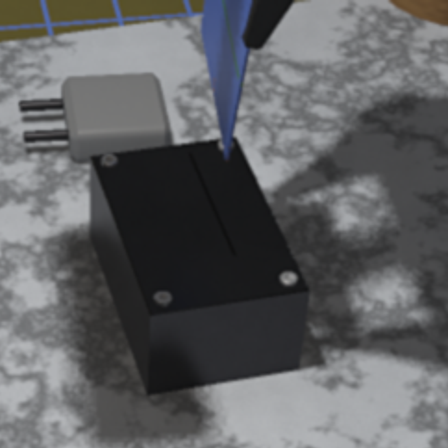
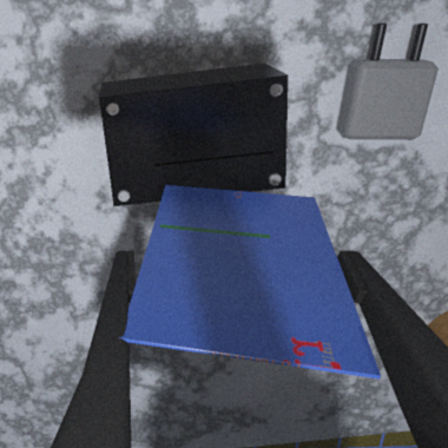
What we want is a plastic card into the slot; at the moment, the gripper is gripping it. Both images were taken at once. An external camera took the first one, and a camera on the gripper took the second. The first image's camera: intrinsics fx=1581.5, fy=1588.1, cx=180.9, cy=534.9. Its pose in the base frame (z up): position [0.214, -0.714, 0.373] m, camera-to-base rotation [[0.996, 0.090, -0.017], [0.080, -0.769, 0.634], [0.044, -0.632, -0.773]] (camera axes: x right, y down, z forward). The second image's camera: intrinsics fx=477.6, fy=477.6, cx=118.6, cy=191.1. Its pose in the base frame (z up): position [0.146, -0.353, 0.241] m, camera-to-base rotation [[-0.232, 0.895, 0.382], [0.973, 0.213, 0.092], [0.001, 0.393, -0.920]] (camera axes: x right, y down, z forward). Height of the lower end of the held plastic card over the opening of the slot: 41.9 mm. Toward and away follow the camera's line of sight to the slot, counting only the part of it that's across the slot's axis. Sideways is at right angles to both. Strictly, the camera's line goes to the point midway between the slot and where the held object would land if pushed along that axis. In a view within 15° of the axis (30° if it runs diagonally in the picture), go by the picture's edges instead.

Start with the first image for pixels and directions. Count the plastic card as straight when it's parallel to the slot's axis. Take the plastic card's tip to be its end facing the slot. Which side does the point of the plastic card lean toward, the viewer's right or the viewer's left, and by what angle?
The viewer's left, 4.2°
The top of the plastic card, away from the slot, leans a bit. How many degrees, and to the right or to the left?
4.2° to the right
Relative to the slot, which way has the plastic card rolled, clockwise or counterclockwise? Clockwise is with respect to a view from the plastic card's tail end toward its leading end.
clockwise
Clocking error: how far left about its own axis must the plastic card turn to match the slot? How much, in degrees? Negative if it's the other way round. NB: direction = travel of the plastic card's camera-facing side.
-6.7
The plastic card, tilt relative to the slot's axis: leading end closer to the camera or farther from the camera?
farther
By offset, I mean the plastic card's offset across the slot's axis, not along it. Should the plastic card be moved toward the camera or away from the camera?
toward the camera
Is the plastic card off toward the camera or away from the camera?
away from the camera
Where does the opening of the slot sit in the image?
(211, 202)
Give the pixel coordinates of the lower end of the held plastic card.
(214, 93)
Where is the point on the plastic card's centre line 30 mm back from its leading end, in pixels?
(226, 21)
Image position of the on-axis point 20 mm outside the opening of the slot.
(215, 153)
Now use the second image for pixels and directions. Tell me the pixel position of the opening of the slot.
(213, 158)
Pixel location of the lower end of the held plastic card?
(237, 191)
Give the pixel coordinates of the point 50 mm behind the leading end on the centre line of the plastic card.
(240, 265)
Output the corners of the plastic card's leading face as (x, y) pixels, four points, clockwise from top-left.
(169, 185), (310, 196), (310, 198), (169, 187)
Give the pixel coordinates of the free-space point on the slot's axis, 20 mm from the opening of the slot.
(222, 174)
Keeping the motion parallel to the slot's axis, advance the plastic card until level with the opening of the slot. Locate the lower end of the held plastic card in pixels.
(216, 155)
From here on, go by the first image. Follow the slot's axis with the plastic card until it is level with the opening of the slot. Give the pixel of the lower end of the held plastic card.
(206, 200)
